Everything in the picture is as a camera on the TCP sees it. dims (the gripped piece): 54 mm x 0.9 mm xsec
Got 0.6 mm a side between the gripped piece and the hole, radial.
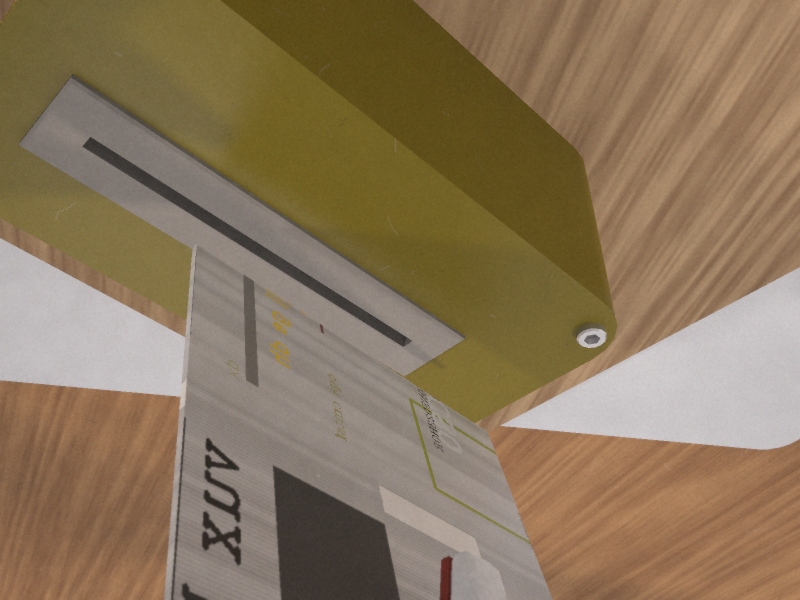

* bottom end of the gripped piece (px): [354, 349]
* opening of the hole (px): [265, 254]
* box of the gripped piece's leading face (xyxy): [201, 249, 481, 430]
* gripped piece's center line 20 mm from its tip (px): [375, 442]
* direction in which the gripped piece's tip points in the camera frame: [-0.17, -0.52, 0.84]
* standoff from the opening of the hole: 9 mm
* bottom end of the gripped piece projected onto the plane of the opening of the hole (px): [358, 304]

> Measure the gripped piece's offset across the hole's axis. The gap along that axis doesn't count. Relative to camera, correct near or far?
Near

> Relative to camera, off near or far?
Far

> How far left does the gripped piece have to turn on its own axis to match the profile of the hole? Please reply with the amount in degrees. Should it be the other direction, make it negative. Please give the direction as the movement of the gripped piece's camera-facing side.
0

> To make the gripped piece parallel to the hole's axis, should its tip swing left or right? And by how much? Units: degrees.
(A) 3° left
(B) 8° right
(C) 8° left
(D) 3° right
B

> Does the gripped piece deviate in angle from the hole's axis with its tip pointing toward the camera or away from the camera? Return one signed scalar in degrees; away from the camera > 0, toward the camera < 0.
17
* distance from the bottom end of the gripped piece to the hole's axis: 16 mm
